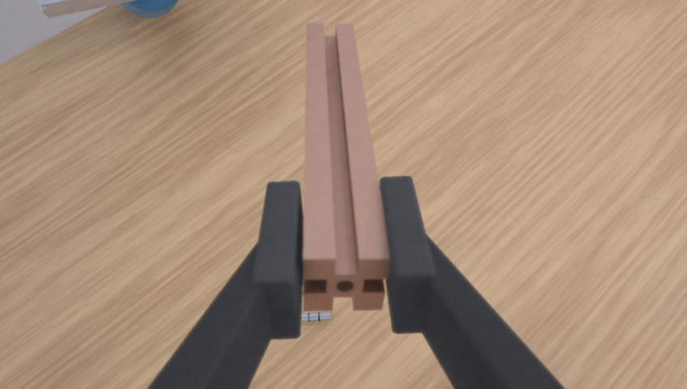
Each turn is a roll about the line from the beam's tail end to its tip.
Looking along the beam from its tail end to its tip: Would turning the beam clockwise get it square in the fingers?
no
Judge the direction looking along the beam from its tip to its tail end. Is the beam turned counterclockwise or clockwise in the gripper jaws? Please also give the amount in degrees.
counterclockwise, 5°
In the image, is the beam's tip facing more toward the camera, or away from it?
away
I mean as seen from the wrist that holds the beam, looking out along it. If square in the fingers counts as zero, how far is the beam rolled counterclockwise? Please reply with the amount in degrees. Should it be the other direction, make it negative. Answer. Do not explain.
-5
